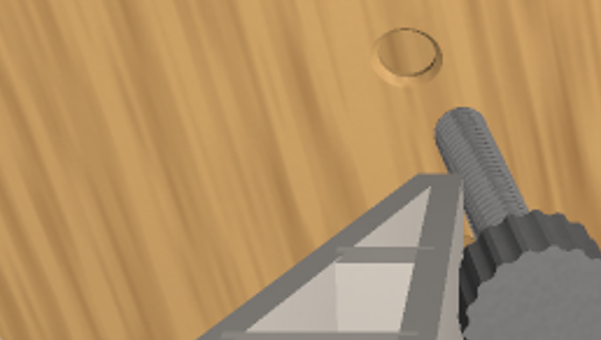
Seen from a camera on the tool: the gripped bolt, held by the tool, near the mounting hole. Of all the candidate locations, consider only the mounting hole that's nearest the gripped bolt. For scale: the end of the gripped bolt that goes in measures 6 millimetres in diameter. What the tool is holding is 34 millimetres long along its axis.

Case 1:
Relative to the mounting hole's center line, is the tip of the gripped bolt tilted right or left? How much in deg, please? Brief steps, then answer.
Tip at [459, 129]
30 mm back along its center line: [530, 289]
If it were straight, that would be at [444, 338]
The difference has a component of 80.4 px right
At about 10.96 px/mm, that's 80.4 / 10.96 = 7.3 mm
Its rear end leans asin(7.3 / 30) = 14° that way, so its tip points left
So: Left, 14 deg
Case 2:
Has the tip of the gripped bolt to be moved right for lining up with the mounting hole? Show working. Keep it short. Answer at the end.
Tip at [459, 129], mounting hole at [406, 58]
Gap along the axis ≈ 10.9 mm
Pushed straight in, it lands at [464, 70]
Its miss has a component of 58.5 px right
Scale that way ≈ 8.62 px/mm
Offset = 58.5 / 8.62 = 6.8 mm
So: No
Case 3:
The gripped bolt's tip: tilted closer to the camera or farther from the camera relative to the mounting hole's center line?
Farther
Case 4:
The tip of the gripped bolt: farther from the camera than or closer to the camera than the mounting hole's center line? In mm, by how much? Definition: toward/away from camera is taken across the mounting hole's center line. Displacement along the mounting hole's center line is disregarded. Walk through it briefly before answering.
Tip at [459, 129], mounting hole at [406, 58]
Gap along the axis ≈ 10.9 mm
Pushed straight in, it lands at [464, 70]
Its miss has a component of 6.7 px farther from the camera
Scale that way ≈ 7.02 px/mm
Offset = 6.7 / 7.02 = 1.0 mm
So: Farther, 1.0 mm
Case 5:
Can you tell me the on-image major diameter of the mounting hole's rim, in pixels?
58 px
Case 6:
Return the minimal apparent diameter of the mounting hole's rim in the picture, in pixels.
47 px
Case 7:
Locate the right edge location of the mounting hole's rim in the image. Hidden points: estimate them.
[435, 61]
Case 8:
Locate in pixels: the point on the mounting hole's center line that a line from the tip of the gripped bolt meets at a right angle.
[398, 117]
